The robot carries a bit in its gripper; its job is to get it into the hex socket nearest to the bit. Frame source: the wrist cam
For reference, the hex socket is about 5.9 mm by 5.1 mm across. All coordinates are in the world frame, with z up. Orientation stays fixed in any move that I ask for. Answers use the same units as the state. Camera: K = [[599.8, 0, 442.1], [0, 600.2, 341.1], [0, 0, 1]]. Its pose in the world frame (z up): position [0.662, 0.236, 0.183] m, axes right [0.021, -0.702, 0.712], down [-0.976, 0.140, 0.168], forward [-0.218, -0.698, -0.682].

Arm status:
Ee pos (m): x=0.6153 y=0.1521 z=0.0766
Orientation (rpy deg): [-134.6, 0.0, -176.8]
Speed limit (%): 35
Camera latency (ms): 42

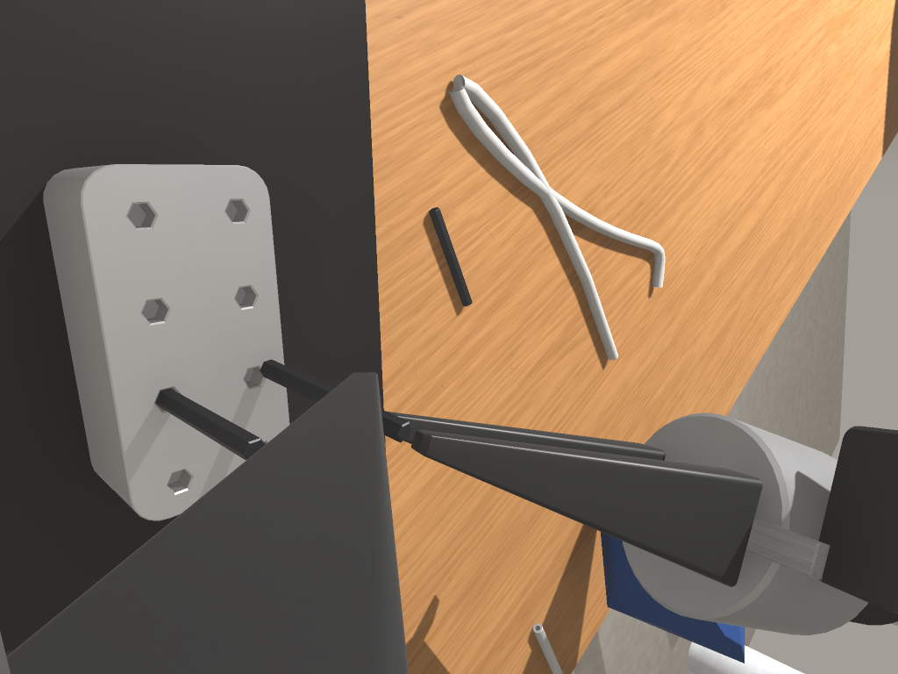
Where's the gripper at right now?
x=0.6153 y=0.1521 z=0.0766
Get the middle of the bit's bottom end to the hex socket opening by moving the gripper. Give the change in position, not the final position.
x=-0.0025 y=0.0028 z=-0.0014
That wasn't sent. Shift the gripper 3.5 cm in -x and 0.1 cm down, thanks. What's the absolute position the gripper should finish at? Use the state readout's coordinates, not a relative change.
x=0.5803 y=0.1521 z=0.0756
